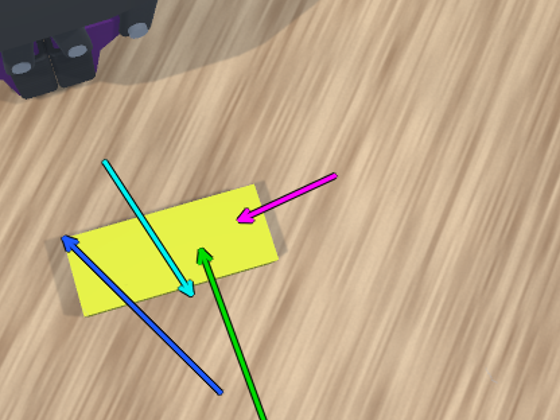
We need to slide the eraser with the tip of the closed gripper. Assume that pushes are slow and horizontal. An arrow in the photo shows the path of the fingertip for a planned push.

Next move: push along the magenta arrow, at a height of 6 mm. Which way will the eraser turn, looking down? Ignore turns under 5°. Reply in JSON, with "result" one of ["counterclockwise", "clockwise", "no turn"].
{"result": "no turn"}
